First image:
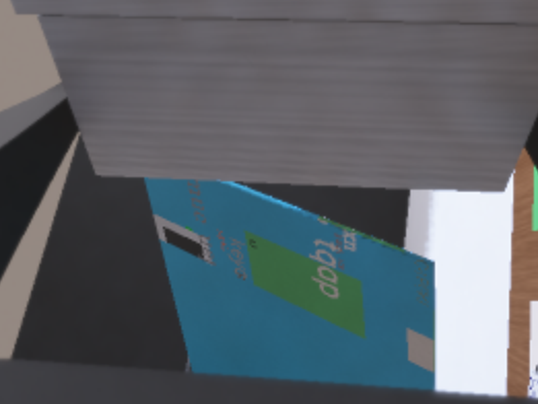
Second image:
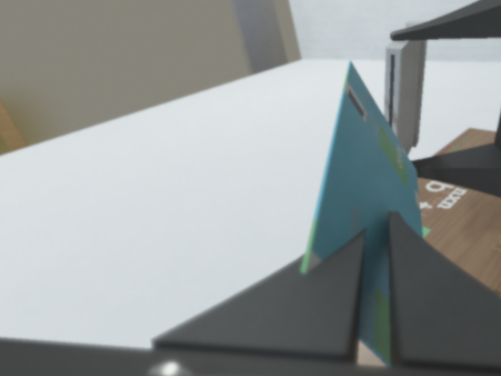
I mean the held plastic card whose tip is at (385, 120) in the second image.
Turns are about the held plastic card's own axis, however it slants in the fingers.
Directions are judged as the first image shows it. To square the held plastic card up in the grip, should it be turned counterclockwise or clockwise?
Counterclockwise
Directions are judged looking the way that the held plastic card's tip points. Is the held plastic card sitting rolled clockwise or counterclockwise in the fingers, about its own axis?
Counterclockwise
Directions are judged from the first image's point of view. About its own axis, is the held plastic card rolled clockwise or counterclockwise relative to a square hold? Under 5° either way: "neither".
Clockwise
